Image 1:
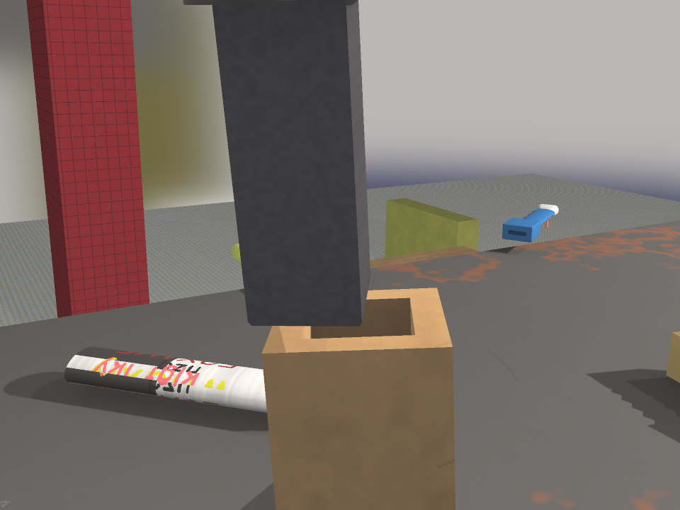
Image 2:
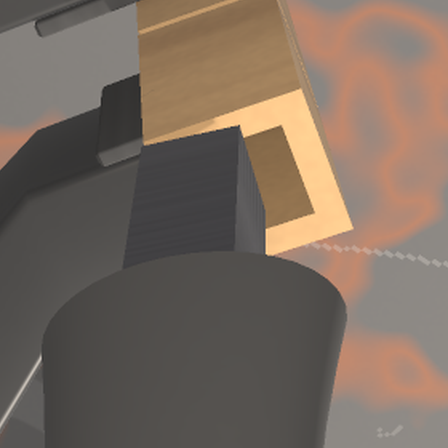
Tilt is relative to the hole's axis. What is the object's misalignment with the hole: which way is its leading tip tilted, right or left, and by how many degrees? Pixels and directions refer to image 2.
Right, 6 degrees

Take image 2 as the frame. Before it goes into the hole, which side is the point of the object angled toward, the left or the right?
It's angled toward the right.

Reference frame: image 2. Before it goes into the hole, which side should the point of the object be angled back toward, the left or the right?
It should be angled back toward the left.

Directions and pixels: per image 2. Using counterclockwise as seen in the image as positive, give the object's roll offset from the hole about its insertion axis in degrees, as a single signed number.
-4

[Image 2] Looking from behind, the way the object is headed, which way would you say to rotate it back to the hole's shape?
Counterclockwise.

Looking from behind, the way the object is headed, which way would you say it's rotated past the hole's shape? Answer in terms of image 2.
Clockwise.

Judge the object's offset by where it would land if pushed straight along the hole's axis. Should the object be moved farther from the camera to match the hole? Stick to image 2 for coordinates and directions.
Yes

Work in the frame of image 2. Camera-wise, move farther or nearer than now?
Farther

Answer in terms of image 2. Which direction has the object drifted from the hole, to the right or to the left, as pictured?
It has drifted to the left.
